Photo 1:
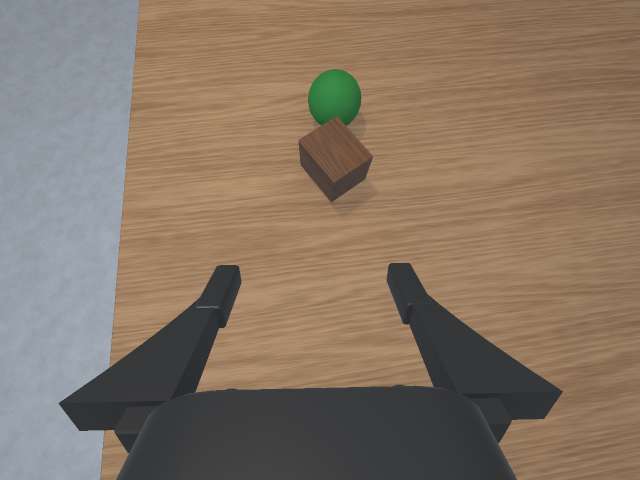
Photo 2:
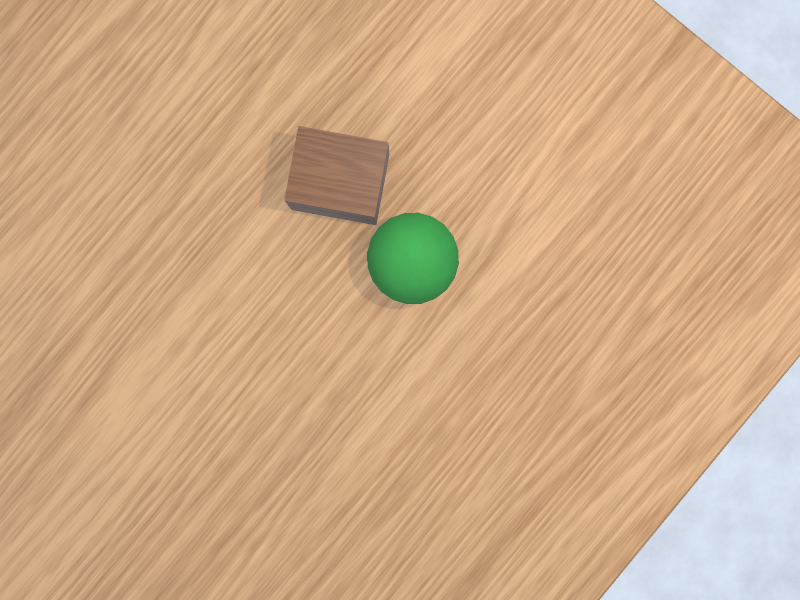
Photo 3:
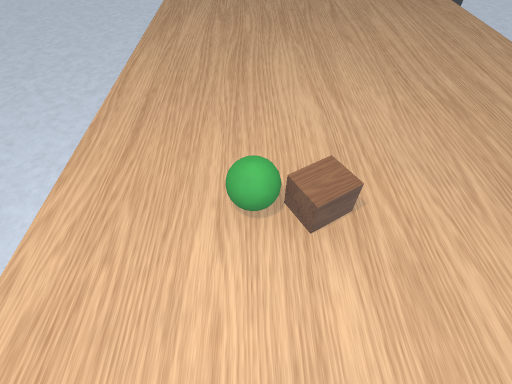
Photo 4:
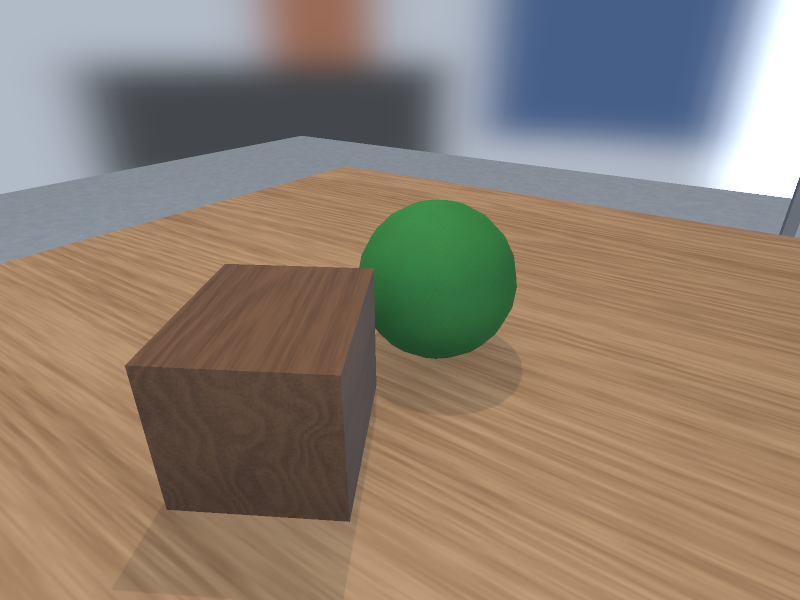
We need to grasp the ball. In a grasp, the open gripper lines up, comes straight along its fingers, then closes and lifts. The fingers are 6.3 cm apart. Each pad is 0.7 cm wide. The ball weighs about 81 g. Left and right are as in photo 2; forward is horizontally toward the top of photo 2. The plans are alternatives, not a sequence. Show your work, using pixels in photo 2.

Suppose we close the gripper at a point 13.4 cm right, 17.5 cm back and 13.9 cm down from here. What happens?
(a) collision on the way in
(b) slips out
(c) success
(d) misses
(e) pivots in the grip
Open fingertips: (366, 270) and (432, 206)
Their height above the table: 4.5 cm
Way in: clear.
The fingers overlap it by 1.1 cm from their tips.
They meet a corner or a slope.
That's too steep for friction to hold.
Answer: b

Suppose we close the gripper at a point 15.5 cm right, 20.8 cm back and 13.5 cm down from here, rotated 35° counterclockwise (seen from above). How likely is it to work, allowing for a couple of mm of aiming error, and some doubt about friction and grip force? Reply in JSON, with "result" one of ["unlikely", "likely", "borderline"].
Open fingertips: (421, 332) and (439, 241)
Their height above the table: 4.9 cm
Way in: a finger hits the ball at (414, 233).
Answer: {"result": "unlikely"}
